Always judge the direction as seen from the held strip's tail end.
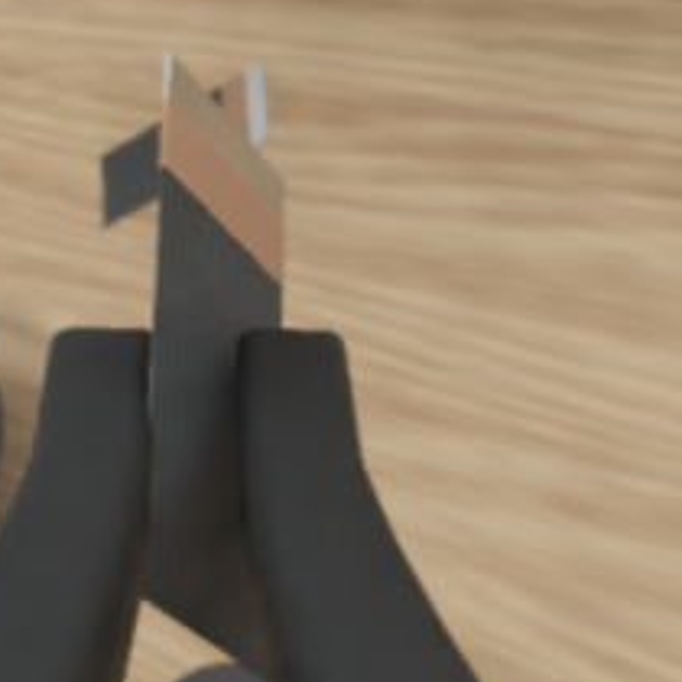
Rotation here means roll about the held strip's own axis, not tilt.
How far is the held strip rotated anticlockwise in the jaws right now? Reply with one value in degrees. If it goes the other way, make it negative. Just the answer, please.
30
